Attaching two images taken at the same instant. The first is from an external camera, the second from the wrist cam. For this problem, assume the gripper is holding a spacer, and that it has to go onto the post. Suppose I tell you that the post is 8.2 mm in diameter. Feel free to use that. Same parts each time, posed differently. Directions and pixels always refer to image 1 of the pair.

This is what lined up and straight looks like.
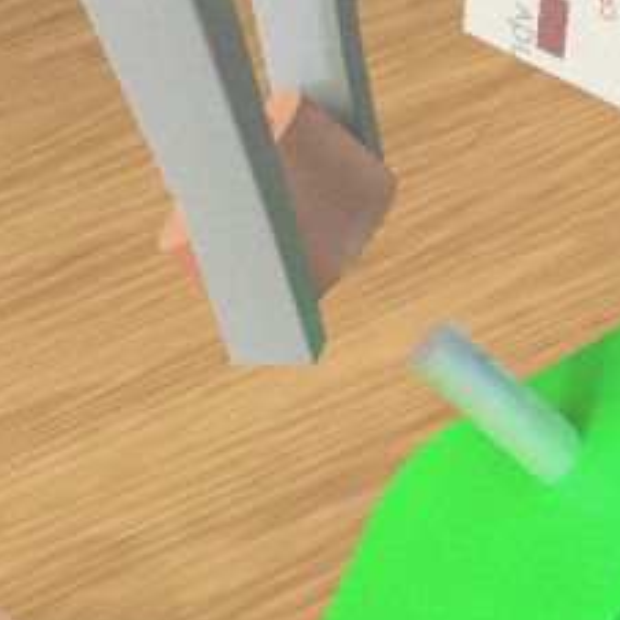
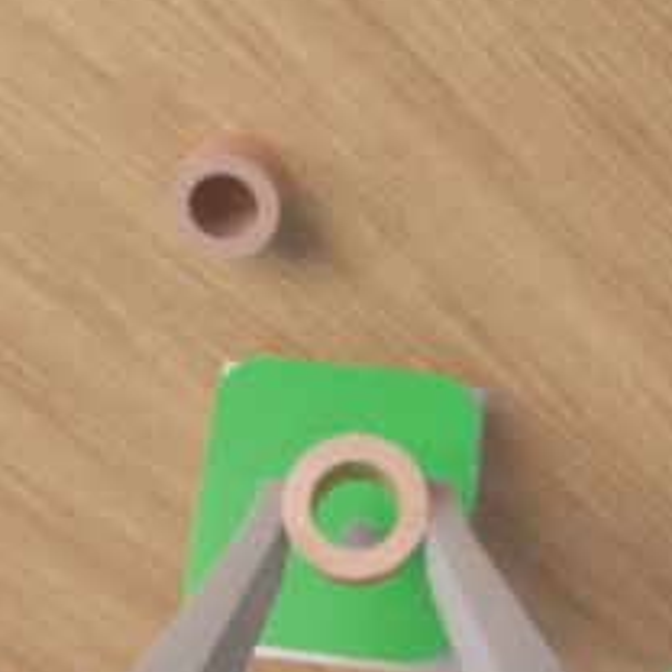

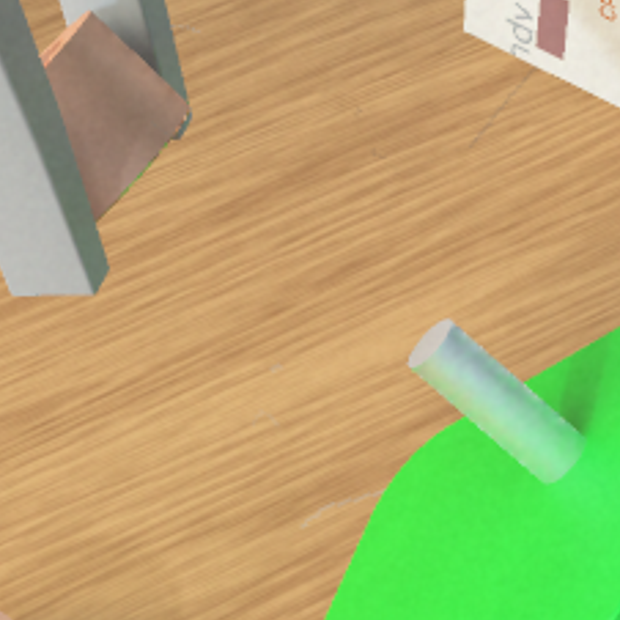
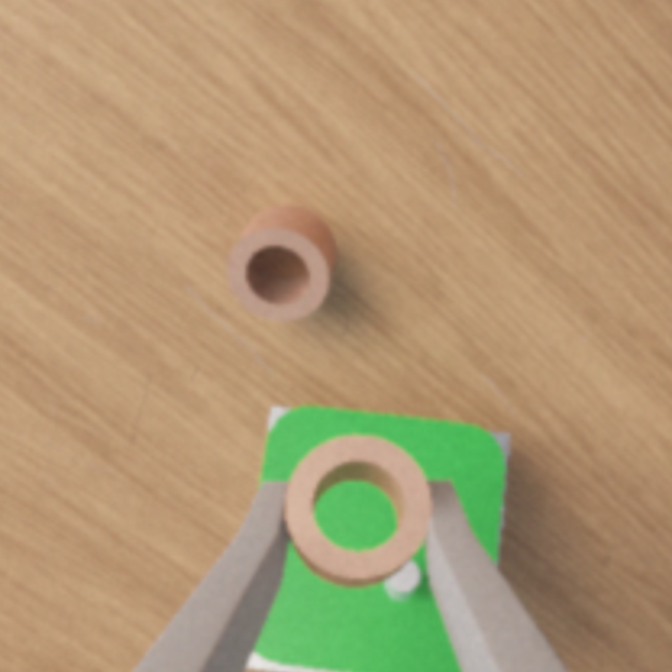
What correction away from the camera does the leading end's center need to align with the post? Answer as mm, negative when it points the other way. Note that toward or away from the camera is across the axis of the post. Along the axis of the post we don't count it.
5.1

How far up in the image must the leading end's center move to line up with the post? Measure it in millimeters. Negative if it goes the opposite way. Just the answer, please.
10.7

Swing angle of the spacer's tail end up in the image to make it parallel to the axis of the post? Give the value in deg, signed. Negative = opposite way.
-3

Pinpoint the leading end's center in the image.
(115, 184)

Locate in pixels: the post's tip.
(429, 343)

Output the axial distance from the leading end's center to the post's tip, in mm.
45.5
